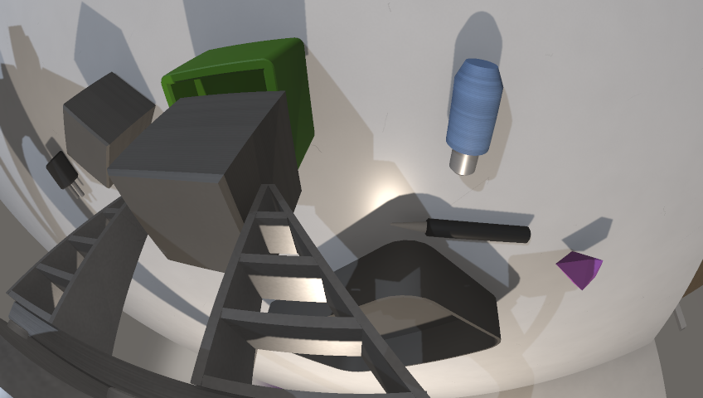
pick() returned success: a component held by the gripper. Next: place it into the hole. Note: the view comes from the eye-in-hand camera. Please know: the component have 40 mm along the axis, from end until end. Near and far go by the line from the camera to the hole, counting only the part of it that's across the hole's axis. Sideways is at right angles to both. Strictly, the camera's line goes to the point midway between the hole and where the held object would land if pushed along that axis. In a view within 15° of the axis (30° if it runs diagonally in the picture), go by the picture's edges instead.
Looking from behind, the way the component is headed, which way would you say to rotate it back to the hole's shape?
Counterclockwise.
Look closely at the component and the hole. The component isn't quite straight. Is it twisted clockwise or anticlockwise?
clockwise
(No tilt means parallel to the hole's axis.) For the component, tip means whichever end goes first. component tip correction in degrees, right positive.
2
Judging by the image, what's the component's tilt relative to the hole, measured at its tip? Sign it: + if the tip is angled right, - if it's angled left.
-2°
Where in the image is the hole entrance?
[224, 128]
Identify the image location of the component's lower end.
[242, 143]
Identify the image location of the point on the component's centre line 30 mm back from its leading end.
[200, 204]
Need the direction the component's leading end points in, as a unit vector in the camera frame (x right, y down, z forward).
[0.13, -0.71, 0.70]
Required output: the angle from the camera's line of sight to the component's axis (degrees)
44 deg
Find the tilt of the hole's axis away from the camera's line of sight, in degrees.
44 deg
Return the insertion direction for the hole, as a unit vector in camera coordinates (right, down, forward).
[0.14, -0.69, 0.71]
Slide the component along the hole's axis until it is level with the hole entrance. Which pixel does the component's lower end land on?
[246, 137]
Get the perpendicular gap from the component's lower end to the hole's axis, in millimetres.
9.3 mm
